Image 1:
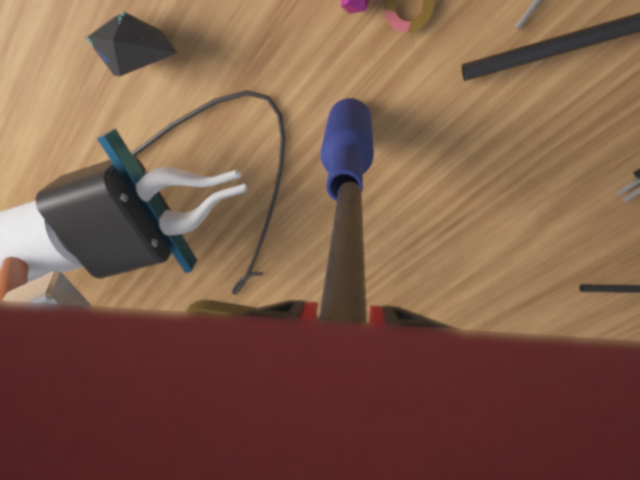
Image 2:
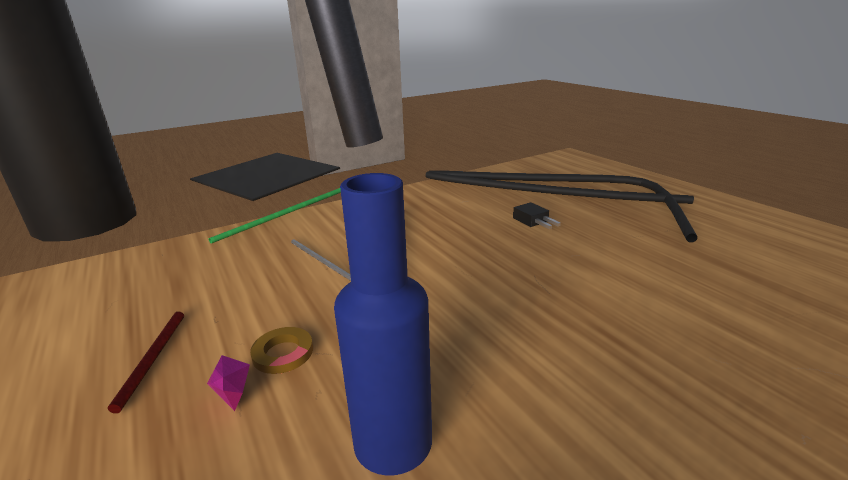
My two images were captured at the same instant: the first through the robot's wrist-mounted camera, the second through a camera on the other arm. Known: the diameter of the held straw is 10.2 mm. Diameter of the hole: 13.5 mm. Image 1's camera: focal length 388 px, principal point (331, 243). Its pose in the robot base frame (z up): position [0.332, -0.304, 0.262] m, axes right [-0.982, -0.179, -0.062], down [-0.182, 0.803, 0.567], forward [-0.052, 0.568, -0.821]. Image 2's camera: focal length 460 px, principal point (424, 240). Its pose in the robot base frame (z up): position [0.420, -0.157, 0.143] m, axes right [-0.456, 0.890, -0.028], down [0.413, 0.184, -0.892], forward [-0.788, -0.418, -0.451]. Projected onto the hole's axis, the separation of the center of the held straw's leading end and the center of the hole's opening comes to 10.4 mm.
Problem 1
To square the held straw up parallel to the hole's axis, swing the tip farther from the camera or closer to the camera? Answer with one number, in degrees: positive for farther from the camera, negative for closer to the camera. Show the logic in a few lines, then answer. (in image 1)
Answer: If it were straight, the held straw would be seen about 27° from end-on
It's seen about 16° from end-on
Its back end leans 27 - 16 = 11° closer to the camera, so its tip points farther from the camera
Final answer: -11
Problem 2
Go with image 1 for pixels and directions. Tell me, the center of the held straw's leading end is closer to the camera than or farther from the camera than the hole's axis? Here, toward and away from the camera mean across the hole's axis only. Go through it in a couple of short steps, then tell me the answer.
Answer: Image 1: tip at (349, 193), hole at (344, 187)
Image 2: tip at (364, 141), hole at (371, 182)
Let g be the gap along the axis, d the offset away from image 1's camera, and s the offset to the right in image 1
s ≈ 2.5 mm
In image 1 it looks 2.6 mm out along the axis: 0.44 g + 0.9 d - 0.01 s = 2.6
In image 2 it looks 10.9 mm out along the axis: 0.94 g - 0.15 d + 0.3 s = 10.9
Solving: g = 10.4 mm, d = -2.2 mm
Final answer: Closer
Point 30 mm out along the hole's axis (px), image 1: (342, 221)
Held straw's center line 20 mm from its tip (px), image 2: (344, 63)
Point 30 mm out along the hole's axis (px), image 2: (361, 65)
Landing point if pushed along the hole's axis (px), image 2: (367, 178)
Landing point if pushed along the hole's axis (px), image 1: (350, 183)
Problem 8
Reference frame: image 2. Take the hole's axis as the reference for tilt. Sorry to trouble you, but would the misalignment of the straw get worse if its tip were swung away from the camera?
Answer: No
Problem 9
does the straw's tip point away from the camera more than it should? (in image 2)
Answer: no
